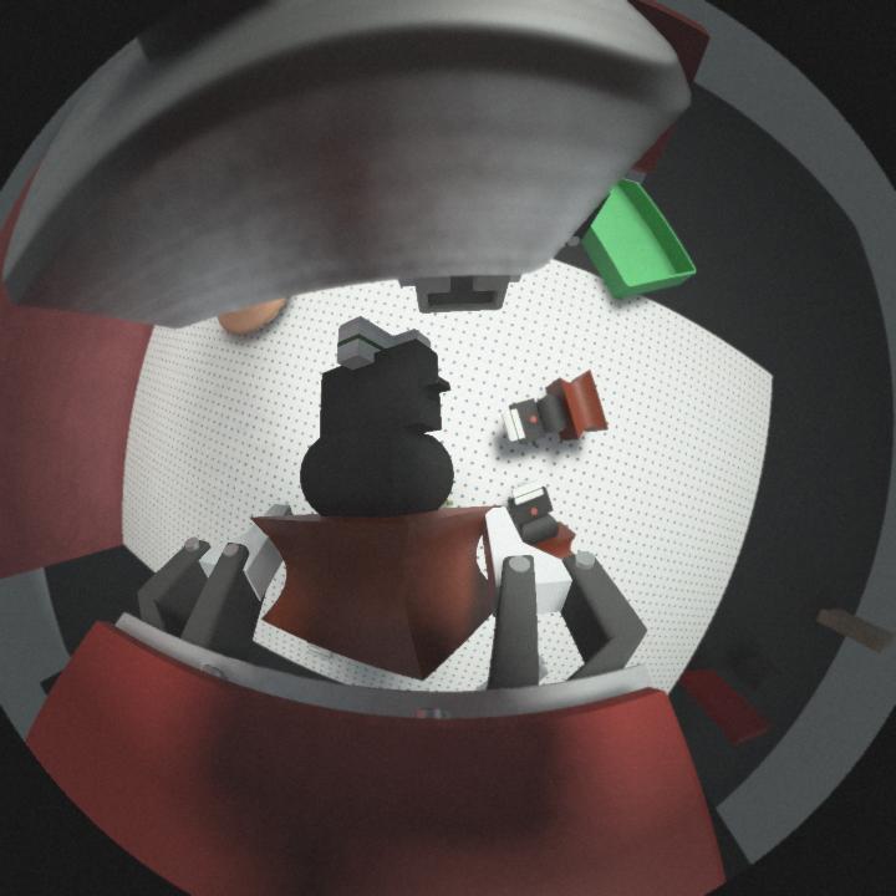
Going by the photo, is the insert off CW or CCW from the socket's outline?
It's off 27° CCW.

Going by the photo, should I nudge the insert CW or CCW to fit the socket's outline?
Nudge it 27° CW.

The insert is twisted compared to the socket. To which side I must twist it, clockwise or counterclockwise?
Clockwise

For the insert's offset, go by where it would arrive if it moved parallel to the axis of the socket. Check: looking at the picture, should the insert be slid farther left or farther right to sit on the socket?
Farther right

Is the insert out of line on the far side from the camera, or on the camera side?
On the camera side, 7.1 mm.

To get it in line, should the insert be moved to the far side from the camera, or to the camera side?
To the far side from the camera, 7.1 mm.
